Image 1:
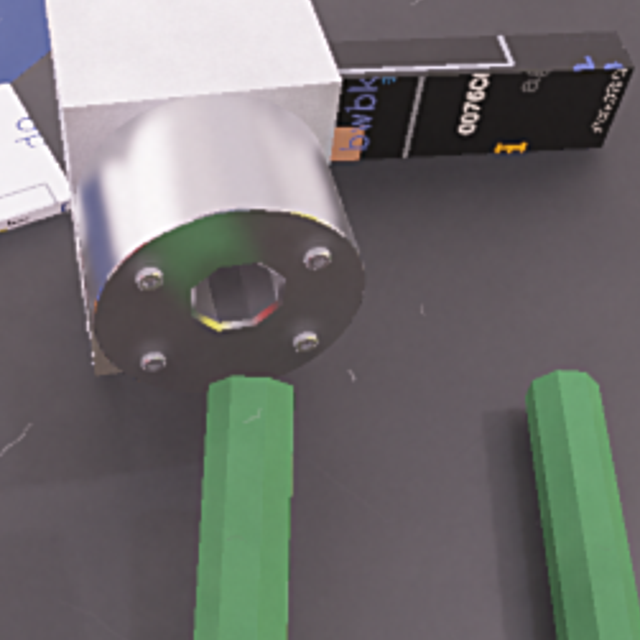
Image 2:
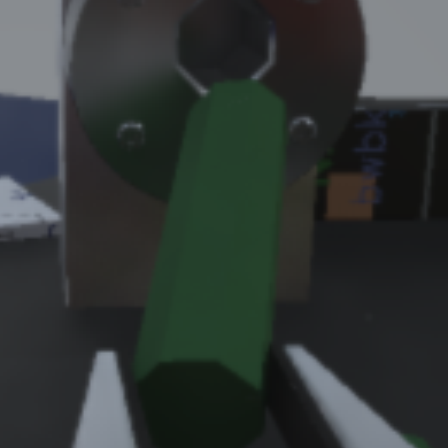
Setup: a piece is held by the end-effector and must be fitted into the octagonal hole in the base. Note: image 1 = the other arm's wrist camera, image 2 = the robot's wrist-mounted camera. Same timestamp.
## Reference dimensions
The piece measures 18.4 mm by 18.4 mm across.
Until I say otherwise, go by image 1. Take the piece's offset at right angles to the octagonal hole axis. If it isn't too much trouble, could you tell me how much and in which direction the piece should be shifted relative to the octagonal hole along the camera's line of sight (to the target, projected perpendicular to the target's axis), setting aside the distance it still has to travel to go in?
13.6 mm toward the camera

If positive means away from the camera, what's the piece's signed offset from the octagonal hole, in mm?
+13.6 mm
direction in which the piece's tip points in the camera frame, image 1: [0.04, -0.94, 0.33]

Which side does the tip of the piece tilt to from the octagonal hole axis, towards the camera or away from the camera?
towards

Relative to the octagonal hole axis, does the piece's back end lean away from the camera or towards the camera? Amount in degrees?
14° away
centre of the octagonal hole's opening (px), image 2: [224, 43]

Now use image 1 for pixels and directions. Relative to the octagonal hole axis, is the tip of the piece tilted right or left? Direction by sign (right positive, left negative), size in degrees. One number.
16

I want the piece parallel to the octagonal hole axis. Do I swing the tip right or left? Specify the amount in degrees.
16° left
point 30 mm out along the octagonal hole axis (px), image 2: [251, 62]
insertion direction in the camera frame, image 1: [-0.20, -0.80, 0.56]
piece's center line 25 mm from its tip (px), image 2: [229, 187]
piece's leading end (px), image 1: [252, 391]
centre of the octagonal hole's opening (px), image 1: [237, 297]
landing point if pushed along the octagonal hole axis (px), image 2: [225, 110]
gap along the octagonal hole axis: 15.7 mm
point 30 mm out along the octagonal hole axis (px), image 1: [266, 408]
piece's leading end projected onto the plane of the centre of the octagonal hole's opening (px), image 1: [238, 336]
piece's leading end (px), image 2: [238, 124]
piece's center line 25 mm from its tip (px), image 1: [247, 502]
